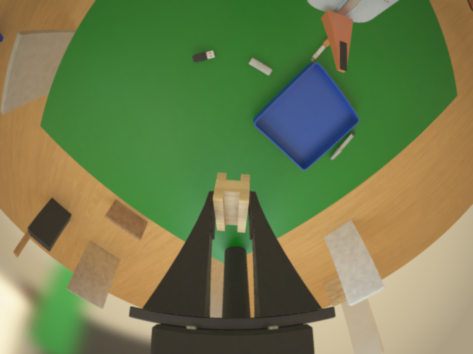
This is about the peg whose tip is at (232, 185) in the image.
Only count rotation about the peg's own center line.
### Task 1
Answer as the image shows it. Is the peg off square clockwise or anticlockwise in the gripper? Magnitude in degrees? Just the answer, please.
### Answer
clockwise, 5 degrees

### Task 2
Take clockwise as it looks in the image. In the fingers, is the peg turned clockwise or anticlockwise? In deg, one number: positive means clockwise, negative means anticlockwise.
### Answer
5

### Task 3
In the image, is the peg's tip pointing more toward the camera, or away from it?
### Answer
toward
